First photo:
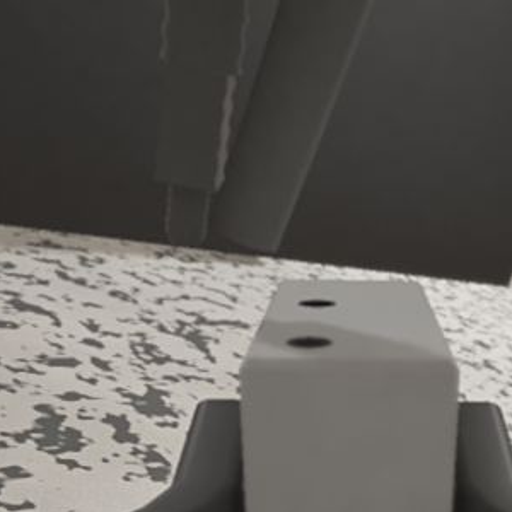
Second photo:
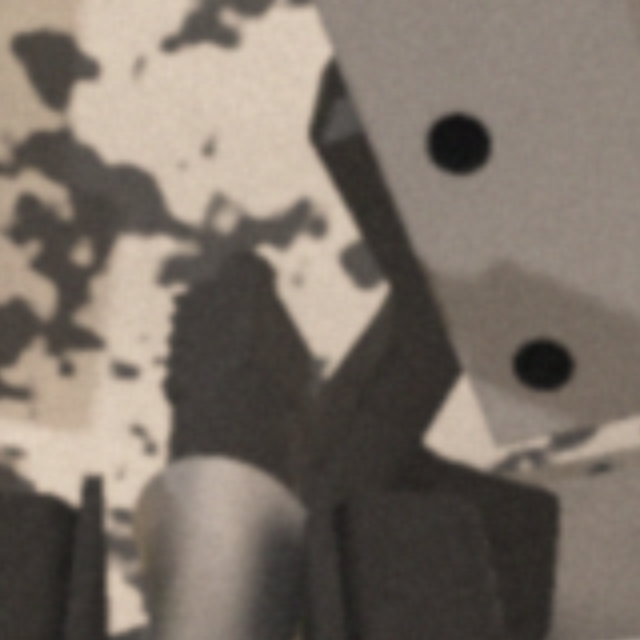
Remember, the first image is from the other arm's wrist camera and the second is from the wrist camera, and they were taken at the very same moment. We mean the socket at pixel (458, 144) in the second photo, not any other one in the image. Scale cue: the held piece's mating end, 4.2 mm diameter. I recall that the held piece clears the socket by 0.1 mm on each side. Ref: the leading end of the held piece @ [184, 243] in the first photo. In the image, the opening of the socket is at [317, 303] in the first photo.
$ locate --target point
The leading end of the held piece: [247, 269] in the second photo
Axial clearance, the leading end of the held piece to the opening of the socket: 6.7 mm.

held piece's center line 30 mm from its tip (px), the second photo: [226, 556]
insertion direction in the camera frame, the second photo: [0.26, -0.64, 0.72]
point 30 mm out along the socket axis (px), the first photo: [314, 5]
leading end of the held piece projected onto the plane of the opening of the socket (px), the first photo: [189, 304]
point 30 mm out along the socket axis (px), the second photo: [364, 394]
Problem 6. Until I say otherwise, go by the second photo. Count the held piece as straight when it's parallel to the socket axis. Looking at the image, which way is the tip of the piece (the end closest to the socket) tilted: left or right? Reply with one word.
left
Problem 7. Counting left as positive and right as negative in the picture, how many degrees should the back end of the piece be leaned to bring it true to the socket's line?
12°
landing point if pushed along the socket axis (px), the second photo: [271, 222]
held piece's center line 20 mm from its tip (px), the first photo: [203, 42]
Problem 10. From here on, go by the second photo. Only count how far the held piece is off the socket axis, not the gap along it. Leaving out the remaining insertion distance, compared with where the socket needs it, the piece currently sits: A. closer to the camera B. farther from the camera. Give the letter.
B
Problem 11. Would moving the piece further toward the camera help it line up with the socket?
Yes
